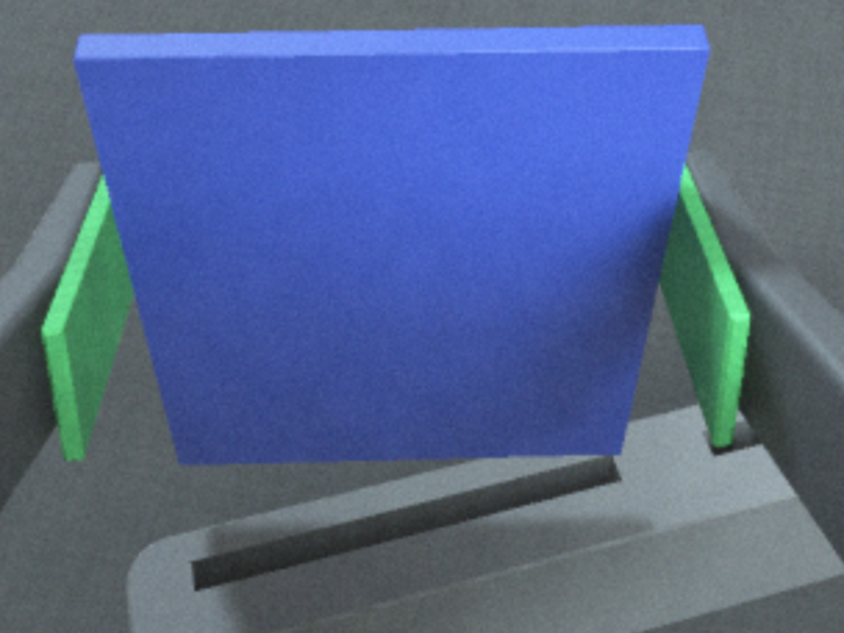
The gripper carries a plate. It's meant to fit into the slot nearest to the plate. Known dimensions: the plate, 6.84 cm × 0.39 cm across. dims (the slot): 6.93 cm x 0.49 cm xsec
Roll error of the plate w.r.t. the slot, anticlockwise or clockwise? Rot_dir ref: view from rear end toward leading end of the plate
clockwise
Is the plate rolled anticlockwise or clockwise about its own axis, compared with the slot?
clockwise
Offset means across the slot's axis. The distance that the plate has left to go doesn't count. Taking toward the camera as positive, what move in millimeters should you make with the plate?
6.2 mm
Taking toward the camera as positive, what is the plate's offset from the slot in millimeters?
-6.2 mm
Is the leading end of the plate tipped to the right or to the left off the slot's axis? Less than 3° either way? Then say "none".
none
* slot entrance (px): (412, 520)
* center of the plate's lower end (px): (401, 449)
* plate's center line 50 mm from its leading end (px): (397, 249)
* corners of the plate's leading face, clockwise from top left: (182, 443), (617, 432), (621, 455), (179, 466)
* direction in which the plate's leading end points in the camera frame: [0.00, 0.73, 0.68]
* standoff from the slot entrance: 10.7 mm
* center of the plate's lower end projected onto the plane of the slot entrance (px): (401, 483)
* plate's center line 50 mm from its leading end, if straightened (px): (397, 247)
